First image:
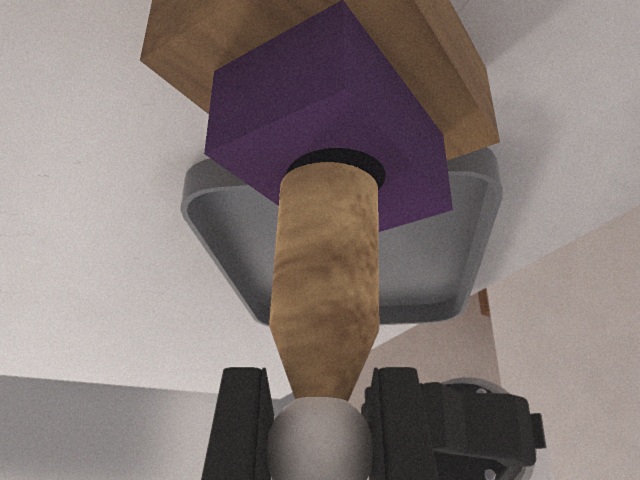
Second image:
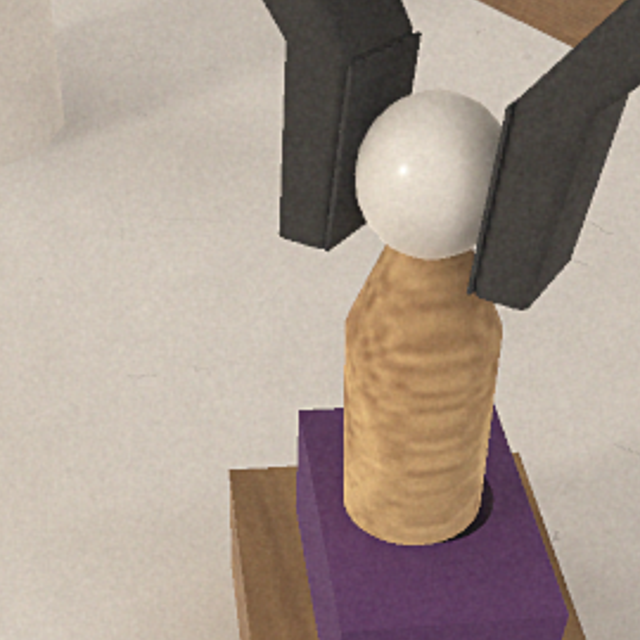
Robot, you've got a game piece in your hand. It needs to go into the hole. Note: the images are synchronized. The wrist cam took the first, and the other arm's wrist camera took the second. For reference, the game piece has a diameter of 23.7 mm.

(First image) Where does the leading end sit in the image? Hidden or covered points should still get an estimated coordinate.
[329, 187]
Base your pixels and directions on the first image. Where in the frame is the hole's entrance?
[335, 178]
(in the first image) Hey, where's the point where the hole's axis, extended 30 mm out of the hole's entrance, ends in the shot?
[337, 295]
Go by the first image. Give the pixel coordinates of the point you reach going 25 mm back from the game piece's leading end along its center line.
[325, 283]
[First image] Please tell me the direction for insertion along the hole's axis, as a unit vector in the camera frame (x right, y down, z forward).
[0.00, -0.89, 0.46]
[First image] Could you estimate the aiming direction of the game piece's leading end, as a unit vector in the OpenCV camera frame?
[0.04, -0.90, 0.43]
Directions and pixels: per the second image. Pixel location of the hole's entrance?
[425, 494]
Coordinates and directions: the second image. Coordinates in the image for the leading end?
[411, 497]
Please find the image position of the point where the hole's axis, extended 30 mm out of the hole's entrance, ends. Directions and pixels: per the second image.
[446, 352]
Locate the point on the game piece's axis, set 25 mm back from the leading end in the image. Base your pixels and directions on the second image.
[419, 382]
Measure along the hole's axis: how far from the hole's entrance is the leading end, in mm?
0.9 mm
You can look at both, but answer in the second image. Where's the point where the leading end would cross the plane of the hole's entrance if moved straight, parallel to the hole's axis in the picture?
[410, 501]
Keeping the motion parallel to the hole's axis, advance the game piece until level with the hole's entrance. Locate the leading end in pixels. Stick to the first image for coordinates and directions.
[329, 184]
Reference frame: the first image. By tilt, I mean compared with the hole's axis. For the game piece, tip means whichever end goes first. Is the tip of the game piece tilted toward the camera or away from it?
toward
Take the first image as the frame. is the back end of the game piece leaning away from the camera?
yes
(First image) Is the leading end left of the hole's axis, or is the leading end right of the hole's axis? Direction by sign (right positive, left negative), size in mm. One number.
-1.6
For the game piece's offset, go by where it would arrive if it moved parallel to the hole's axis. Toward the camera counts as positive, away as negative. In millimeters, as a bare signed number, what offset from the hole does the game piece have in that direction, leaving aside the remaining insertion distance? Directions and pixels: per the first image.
-2.8
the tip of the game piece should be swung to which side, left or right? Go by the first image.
left
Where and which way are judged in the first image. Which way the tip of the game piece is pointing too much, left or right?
It points too much to the right.
